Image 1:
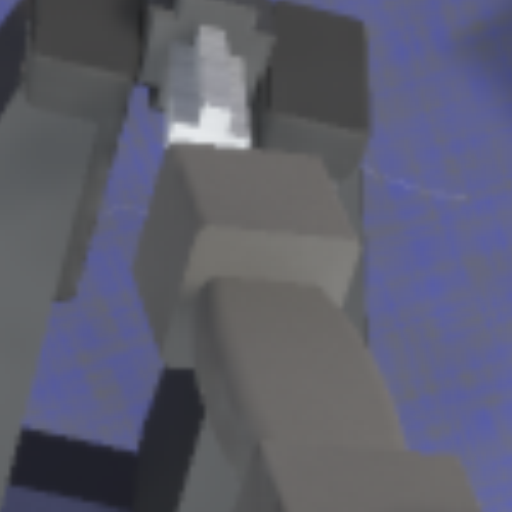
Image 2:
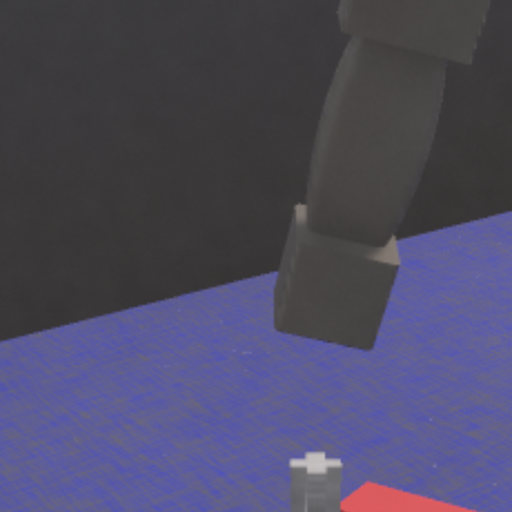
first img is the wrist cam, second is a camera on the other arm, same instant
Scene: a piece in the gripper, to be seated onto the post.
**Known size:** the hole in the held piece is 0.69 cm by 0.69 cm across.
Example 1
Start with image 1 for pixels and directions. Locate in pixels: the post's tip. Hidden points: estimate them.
(208, 145)
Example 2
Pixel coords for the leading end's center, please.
(225, 215)
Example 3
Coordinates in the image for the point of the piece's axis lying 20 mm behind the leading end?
(289, 378)
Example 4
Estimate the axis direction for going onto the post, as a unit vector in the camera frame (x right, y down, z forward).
[-0.06, -0.41, 0.91]
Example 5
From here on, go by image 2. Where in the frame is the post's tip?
(316, 462)
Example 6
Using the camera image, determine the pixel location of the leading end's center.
(321, 319)
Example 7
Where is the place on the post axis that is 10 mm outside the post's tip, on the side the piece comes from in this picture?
(316, 388)
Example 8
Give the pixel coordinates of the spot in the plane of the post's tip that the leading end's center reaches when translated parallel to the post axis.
(320, 458)
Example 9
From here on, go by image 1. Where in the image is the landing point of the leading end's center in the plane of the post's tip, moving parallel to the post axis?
(219, 131)
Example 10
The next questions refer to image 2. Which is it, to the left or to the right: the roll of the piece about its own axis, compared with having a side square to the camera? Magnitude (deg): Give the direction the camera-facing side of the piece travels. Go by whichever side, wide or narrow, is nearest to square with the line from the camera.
right, 9°
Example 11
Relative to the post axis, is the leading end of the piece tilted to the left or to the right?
left
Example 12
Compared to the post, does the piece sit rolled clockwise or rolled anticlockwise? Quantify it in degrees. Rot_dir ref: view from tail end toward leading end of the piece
anticlockwise, 1°
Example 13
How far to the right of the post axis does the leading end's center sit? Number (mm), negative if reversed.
0.5
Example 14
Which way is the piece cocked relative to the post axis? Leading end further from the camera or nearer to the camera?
further
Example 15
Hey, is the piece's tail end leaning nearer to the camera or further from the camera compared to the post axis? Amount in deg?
nearer, 9°
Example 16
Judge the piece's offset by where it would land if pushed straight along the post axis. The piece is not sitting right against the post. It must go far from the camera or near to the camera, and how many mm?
Near to the camera, by 1.3 mm.
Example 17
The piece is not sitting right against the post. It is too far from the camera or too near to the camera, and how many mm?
Too far from the camera, by 1.3 mm.
